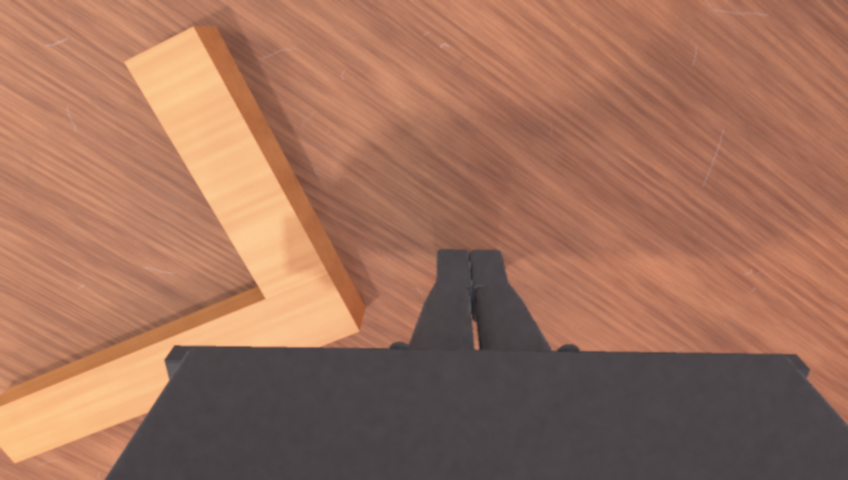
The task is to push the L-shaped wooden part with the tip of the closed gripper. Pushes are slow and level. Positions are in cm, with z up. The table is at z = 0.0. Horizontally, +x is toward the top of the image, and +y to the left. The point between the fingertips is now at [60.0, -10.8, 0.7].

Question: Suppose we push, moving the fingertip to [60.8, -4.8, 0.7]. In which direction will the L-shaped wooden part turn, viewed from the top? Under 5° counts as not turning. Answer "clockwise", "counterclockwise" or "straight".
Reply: counterclockwise

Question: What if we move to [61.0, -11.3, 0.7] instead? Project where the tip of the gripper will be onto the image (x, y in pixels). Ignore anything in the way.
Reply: [487, 234]

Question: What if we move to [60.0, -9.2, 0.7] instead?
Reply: [414, 266]

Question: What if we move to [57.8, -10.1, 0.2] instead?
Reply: [441, 323]

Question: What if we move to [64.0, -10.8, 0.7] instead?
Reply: [472, 134]

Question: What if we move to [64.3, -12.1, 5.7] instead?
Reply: [554, 164]
